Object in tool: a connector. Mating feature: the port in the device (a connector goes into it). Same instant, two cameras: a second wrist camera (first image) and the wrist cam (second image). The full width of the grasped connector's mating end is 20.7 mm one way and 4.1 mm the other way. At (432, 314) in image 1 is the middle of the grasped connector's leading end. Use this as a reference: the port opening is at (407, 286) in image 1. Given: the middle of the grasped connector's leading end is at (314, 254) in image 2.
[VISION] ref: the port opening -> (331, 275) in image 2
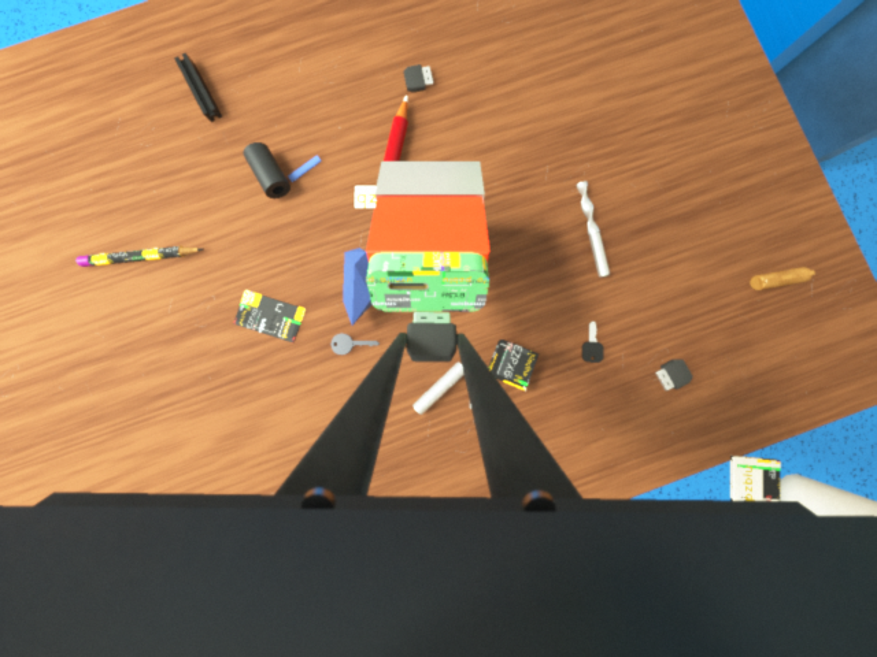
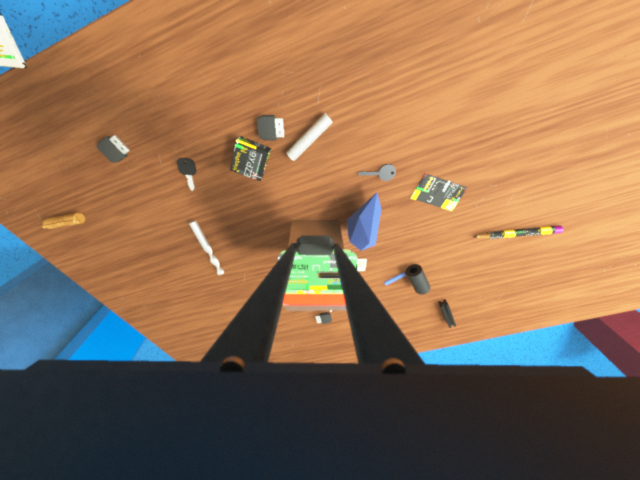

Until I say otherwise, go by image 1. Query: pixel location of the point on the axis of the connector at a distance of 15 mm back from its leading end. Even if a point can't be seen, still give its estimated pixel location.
(431, 336)
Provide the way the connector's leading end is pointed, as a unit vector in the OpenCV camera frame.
[0.01, -0.80, 0.60]
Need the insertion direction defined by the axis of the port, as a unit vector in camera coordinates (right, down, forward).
[0.01, -0.80, 0.60]
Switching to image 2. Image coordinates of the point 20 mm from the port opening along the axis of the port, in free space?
(333, 267)
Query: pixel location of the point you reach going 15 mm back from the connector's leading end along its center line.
(315, 247)
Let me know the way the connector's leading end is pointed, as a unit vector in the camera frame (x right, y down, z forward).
[-0.01, 0.42, 0.91]
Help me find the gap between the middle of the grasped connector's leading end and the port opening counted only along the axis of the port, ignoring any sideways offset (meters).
0.008
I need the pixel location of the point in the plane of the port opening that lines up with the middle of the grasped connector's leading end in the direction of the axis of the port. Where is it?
(314, 257)
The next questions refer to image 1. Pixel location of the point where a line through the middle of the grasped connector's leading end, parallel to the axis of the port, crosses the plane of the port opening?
(432, 304)
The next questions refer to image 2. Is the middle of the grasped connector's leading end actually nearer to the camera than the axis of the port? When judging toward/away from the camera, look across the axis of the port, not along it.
No
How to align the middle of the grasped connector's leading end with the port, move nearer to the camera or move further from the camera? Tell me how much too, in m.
0.013 m nearer
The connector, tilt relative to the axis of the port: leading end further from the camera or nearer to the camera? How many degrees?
0 degrees
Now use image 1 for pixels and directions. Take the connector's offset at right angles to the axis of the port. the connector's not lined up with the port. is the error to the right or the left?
to the right
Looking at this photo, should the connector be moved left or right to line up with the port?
It should be moved left.
